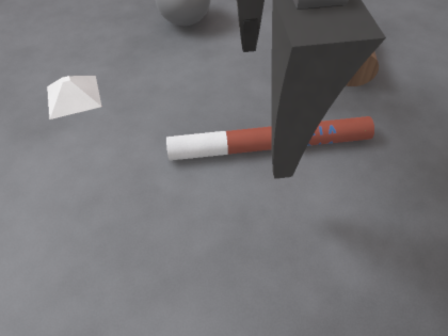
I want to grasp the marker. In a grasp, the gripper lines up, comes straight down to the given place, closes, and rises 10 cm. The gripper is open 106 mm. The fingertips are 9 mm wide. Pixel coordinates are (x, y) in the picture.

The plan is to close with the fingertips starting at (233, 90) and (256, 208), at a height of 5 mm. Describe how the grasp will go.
It's held firmly, and lifts cleanly.
